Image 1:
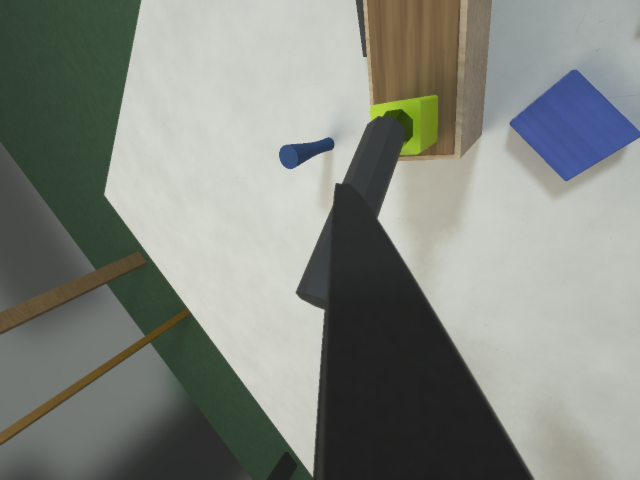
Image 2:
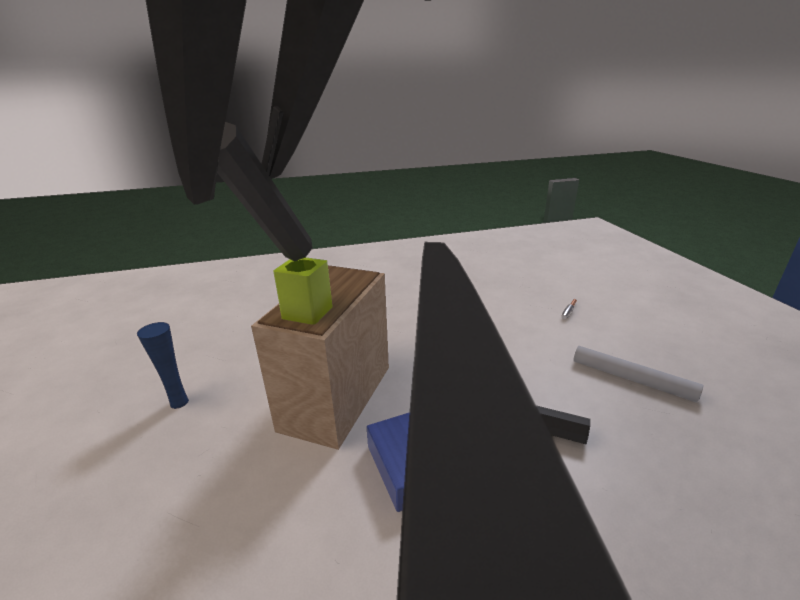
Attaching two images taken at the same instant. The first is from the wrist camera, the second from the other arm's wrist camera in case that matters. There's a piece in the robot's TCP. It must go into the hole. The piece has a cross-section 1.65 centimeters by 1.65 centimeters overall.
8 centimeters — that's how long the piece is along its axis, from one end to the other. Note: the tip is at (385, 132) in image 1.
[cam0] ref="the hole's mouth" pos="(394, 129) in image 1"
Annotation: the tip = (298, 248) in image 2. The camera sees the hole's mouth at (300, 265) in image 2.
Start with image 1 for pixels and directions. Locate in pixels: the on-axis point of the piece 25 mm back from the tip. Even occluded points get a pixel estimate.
(368, 176)

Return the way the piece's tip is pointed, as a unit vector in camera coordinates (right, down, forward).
[0.36, -0.85, 0.38]

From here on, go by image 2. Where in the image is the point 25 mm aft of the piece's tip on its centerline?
(278, 220)

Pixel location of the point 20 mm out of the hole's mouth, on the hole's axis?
(295, 232)

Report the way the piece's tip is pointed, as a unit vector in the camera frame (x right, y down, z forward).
[0.20, 0.46, 0.87]

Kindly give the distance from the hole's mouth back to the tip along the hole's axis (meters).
0.0108 m

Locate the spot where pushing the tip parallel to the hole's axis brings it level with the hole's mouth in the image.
(300, 265)

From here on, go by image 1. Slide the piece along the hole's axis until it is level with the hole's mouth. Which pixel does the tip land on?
(394, 129)

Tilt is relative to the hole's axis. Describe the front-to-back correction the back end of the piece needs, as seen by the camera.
Leaning toward the camera

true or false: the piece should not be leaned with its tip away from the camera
false
